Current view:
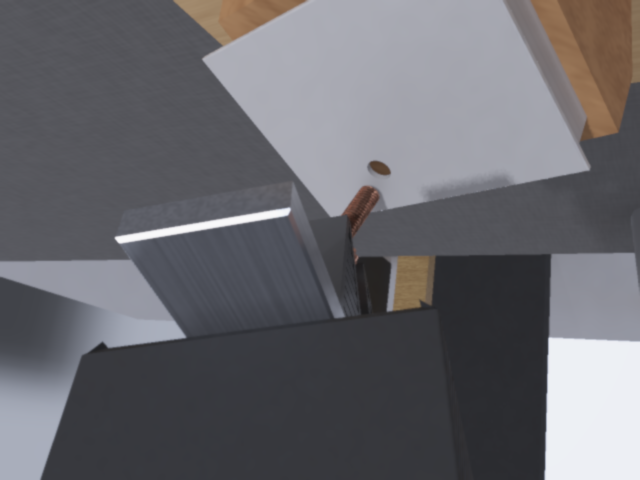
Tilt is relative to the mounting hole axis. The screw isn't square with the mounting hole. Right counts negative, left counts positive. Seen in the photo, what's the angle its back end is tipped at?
5°
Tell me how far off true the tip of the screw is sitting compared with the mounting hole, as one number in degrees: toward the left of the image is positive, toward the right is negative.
-5°
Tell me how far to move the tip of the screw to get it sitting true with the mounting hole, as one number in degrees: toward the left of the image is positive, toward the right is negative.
5°
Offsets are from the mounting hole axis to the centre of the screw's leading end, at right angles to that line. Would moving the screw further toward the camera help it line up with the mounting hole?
Yes
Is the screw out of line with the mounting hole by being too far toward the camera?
No
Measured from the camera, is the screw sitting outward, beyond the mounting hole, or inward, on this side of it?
Outward
